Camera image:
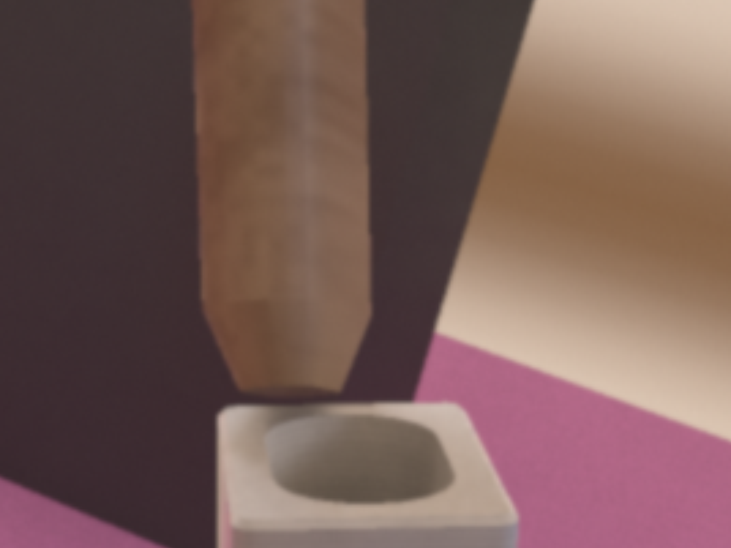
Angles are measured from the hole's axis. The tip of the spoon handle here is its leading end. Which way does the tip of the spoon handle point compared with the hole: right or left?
Right

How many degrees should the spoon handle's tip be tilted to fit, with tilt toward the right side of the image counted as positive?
-2°

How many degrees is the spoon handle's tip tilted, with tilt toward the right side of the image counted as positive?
2°

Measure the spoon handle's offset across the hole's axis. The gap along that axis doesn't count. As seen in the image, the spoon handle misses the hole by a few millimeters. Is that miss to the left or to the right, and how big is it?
To the left, 3.5 mm

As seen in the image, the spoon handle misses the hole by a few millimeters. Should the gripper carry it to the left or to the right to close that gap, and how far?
To the right, 3.5 mm

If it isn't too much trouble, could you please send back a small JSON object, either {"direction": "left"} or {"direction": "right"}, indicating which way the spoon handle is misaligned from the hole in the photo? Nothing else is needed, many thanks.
{"direction": "left"}

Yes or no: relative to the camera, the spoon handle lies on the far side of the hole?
Yes

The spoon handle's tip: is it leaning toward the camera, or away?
toward
